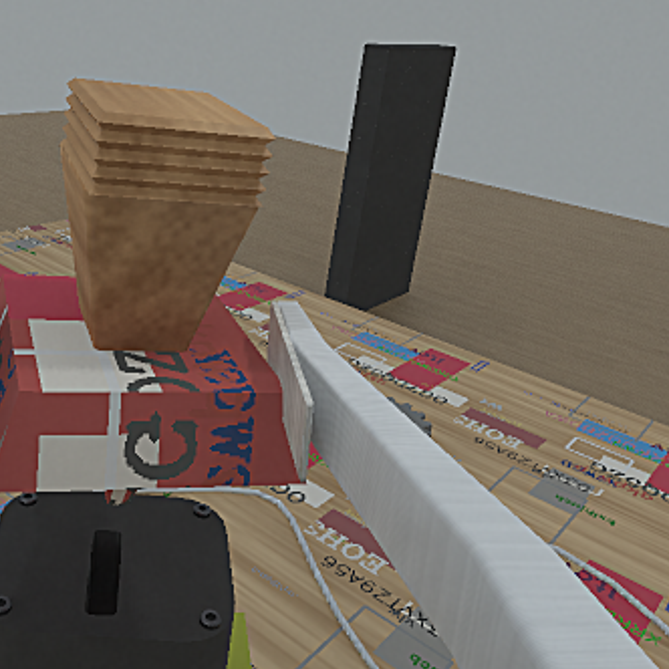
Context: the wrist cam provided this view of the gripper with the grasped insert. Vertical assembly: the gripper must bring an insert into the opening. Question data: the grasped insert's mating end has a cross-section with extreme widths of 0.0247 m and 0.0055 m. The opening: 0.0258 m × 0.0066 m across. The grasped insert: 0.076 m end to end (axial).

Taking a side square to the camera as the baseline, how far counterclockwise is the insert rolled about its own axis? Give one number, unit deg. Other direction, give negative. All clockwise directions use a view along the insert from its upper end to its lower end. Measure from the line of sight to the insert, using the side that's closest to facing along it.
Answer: 15
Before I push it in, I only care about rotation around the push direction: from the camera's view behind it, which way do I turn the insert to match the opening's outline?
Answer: Clockwise
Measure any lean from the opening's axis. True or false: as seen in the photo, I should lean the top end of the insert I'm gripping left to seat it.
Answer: True
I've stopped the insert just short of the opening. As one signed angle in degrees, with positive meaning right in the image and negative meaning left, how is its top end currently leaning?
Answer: 3°
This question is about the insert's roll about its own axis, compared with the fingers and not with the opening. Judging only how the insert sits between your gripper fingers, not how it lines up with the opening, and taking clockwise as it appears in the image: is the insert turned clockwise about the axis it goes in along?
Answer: No
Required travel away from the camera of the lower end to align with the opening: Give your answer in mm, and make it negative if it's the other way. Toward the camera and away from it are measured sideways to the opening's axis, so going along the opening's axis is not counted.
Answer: 1
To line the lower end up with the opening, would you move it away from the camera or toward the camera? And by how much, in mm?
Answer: Away, 1 mm
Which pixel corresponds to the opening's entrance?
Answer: [104, 569]
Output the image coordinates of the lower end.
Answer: [110, 474]
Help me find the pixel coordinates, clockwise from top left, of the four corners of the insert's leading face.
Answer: [91, 446], [112, 446], [130, 504], [107, 505]
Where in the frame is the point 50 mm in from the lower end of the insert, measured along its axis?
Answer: [142, 242]
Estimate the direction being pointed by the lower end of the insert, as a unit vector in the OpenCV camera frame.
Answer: [-0.14, 0.94, 0.33]
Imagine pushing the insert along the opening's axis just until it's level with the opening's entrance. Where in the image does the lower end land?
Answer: [103, 572]
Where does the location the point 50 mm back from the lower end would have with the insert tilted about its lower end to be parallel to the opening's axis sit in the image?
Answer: [126, 240]
